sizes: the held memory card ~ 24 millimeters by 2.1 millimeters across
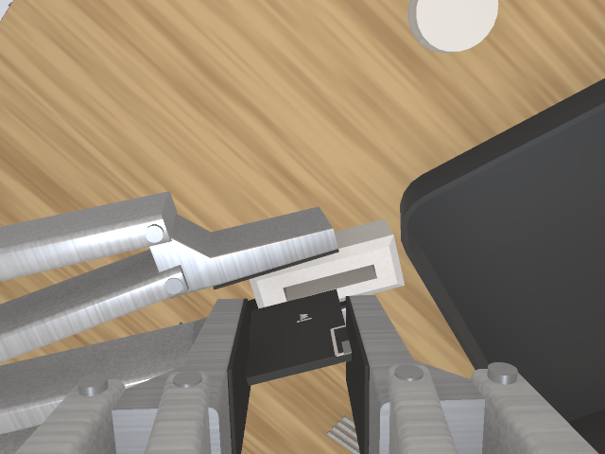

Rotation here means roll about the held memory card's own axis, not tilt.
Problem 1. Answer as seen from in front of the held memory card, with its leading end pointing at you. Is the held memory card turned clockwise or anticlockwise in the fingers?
Clockwise
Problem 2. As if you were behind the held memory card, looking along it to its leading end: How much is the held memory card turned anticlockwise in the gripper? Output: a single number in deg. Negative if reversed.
13
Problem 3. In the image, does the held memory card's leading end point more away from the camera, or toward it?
Away
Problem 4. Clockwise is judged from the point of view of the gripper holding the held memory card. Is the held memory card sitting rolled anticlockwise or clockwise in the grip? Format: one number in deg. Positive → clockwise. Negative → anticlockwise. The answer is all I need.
-13
